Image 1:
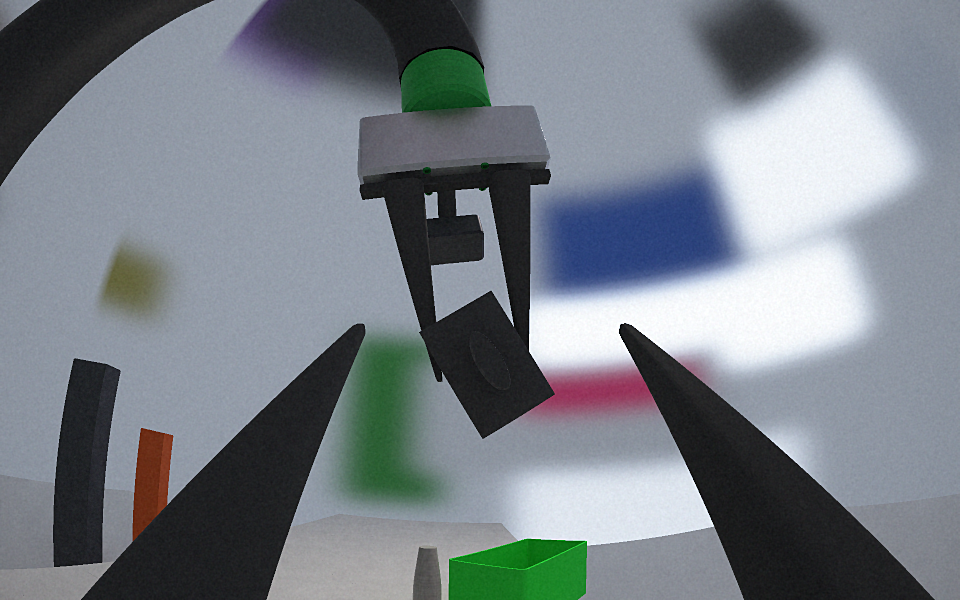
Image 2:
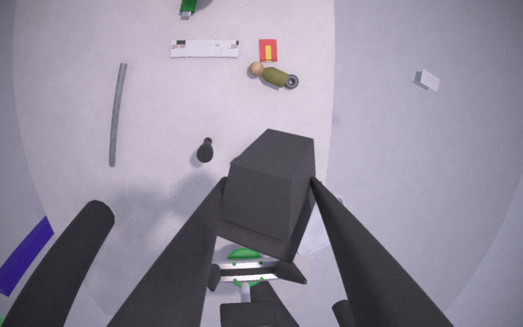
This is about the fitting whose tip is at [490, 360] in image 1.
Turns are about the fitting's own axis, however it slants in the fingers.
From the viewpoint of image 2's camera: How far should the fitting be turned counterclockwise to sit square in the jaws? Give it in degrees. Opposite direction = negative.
24

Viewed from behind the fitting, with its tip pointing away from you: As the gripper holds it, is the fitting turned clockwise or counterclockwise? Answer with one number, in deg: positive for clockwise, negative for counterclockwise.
24

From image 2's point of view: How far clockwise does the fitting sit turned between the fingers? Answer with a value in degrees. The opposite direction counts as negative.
24
